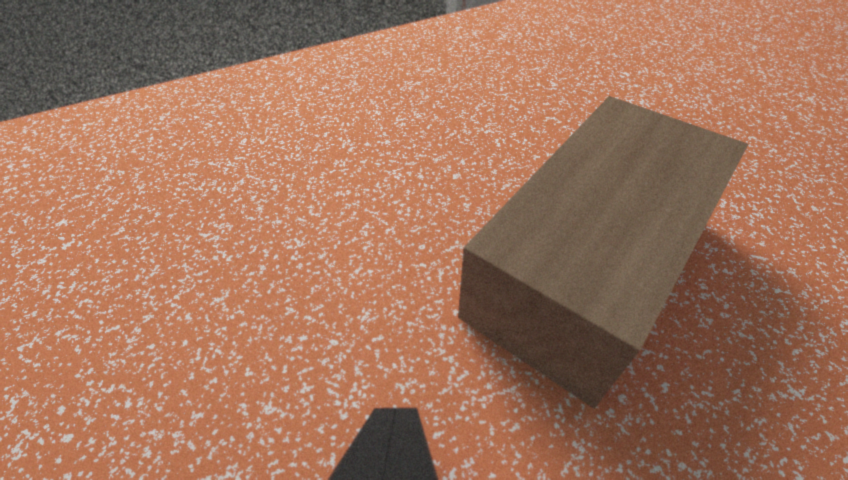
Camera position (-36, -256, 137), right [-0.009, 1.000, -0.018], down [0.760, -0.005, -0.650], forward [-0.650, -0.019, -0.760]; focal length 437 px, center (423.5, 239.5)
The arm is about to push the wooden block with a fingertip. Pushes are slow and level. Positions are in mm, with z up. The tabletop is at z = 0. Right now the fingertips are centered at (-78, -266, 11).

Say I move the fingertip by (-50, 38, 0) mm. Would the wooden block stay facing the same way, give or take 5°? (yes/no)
no
